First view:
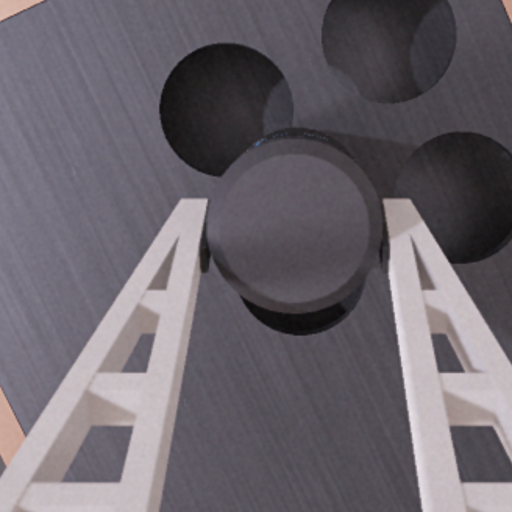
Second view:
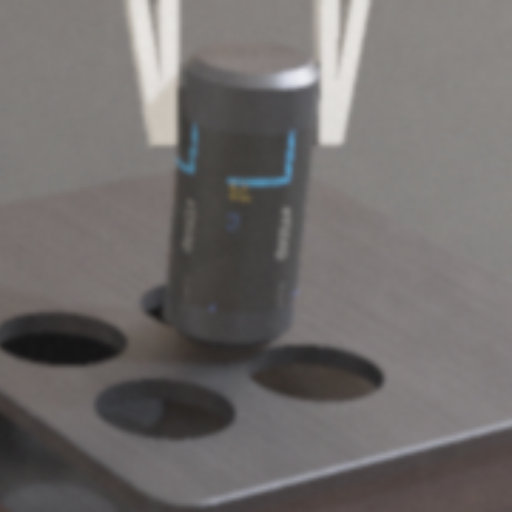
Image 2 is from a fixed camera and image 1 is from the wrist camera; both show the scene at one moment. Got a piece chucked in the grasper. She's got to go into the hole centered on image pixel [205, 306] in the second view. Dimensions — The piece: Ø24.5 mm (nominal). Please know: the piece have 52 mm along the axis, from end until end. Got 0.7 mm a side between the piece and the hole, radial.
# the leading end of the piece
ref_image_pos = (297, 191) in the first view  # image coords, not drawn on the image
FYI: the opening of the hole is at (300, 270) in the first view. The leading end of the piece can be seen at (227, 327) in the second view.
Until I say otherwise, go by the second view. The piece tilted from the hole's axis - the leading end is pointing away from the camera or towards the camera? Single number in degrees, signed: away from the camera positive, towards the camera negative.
-1.6
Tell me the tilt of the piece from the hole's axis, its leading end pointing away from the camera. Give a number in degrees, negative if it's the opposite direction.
-1.6
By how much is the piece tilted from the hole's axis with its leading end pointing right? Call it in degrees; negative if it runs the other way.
0.3
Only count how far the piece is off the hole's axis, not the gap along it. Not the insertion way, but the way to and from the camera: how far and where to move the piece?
15.2 mm farther from the camera
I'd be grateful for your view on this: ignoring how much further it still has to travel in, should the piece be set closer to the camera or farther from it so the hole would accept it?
farther
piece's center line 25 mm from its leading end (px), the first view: (296, 206)
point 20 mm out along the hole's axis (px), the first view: (300, 288)
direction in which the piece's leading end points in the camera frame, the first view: [0.00, -0.13, 0.99]
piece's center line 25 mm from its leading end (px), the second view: (239, 201)
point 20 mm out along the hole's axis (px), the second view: (215, 209)
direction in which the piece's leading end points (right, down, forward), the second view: [-0.03, 0.87, 0.50]
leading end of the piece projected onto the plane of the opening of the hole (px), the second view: (226, 339)
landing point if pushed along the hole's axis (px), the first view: (297, 190)
